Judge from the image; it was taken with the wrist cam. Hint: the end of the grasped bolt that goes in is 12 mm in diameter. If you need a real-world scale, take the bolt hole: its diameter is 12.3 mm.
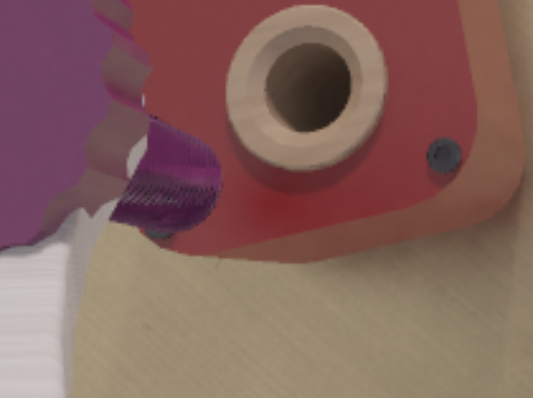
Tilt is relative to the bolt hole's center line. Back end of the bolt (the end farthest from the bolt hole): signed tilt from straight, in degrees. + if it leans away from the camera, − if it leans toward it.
-6.2°

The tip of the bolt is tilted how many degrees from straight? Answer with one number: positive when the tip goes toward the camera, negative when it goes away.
-6.2°

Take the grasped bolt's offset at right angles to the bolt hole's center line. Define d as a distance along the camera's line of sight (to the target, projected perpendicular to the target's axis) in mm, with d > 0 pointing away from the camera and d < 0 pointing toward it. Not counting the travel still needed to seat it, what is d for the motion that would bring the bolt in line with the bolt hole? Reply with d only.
-5.5

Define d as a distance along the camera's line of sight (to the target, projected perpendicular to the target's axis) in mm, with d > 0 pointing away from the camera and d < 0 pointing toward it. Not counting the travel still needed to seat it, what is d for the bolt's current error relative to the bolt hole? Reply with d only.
5.5

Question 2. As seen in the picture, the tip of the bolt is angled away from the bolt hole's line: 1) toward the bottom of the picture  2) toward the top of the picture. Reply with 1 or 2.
1

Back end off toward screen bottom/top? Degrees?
Toward screen top, 2.7°

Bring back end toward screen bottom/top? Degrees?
Toward screen bottom, 2.7°

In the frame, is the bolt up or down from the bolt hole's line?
It's down from the line in the frame.
